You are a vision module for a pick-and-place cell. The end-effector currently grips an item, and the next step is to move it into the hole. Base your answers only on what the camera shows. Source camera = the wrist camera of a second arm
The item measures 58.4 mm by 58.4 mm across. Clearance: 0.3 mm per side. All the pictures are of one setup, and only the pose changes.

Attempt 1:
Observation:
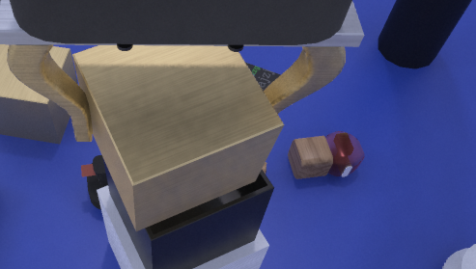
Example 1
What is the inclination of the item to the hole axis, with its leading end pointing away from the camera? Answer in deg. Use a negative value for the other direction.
8
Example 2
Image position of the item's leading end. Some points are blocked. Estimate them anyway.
(169, 151)
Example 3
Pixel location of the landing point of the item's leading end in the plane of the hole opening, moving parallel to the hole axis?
(169, 164)

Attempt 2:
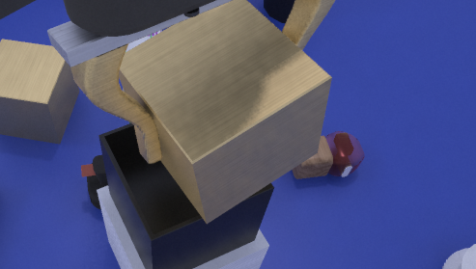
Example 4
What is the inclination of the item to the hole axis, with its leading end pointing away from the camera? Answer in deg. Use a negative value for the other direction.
4
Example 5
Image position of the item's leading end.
(224, 142)
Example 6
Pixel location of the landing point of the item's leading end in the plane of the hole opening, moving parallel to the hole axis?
(221, 158)

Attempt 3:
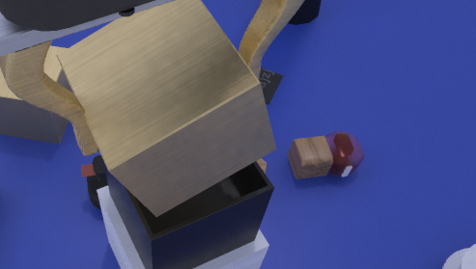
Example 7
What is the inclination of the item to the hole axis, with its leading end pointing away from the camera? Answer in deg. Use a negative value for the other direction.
10
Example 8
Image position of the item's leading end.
(186, 133)
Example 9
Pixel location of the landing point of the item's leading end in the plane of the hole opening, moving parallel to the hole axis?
(185, 156)

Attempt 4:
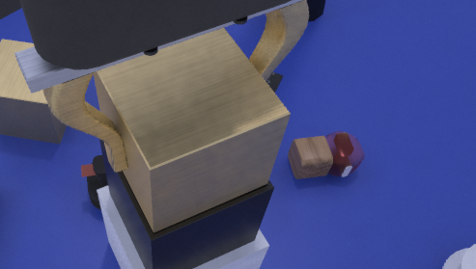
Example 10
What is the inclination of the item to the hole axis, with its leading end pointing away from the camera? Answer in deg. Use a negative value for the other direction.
0
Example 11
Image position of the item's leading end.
(183, 159)
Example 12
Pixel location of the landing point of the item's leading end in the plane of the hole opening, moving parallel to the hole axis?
(183, 160)

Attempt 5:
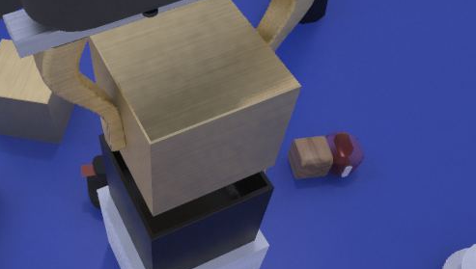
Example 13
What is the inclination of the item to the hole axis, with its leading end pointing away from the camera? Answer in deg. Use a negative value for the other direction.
0
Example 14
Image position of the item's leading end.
(184, 140)
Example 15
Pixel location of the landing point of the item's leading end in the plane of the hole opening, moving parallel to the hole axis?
(183, 160)

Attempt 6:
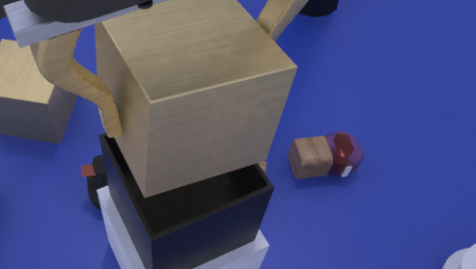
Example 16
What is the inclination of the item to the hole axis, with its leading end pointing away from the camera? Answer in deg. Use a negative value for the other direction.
-8
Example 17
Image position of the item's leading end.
(179, 133)
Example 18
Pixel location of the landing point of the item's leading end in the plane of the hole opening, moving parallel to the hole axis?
(178, 151)

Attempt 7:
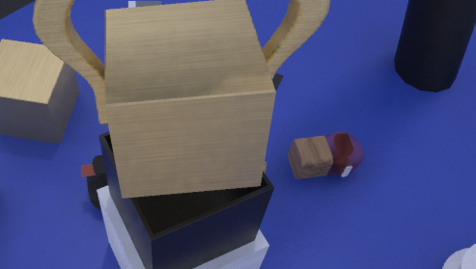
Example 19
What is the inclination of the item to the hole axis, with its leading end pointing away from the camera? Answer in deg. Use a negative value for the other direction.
-8
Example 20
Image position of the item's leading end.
(184, 142)
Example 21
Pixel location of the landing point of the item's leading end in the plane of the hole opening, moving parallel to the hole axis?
(183, 160)

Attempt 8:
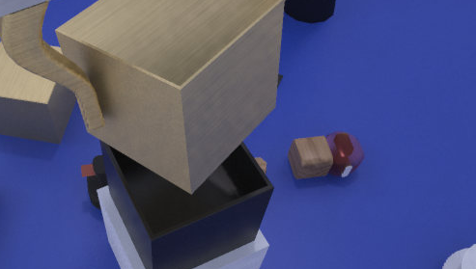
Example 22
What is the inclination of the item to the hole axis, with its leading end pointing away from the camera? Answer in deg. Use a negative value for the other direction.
-8
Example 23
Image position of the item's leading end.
(180, 120)
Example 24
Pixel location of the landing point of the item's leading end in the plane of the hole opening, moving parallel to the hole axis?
(179, 157)
